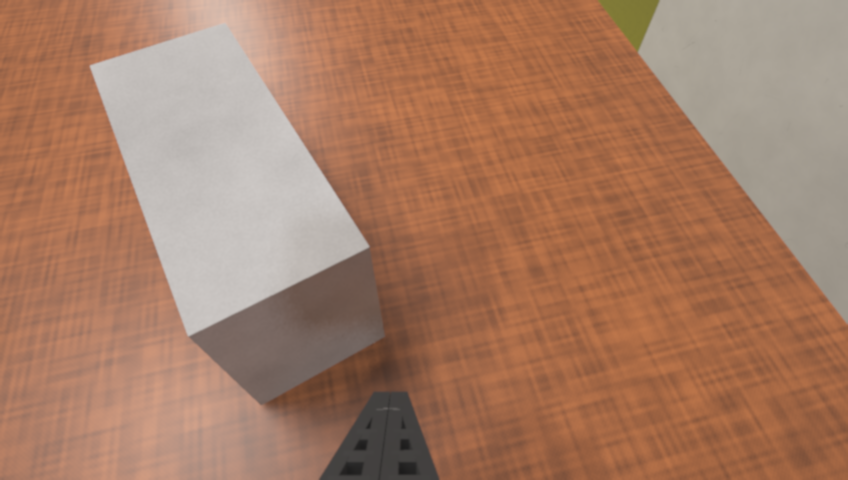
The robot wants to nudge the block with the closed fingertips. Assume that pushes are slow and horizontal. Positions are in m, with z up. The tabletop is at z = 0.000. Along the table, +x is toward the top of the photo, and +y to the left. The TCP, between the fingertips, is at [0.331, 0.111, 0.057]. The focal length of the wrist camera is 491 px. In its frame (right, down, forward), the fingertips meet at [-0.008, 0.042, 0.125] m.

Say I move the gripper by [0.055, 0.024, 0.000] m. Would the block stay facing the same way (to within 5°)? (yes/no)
no

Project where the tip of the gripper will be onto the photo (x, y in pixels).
[321, 225]

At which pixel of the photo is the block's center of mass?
[242, 205]

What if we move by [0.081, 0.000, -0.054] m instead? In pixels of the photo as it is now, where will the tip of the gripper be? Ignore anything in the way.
[404, 245]

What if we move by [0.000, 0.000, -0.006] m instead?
[392, 408]

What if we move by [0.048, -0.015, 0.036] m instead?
[448, 166]

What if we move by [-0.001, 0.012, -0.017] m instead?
[352, 420]

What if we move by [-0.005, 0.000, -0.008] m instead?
[391, 430]

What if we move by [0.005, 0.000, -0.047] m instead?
[398, 424]

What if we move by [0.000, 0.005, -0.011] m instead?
[375, 413]

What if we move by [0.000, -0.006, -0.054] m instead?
[417, 444]
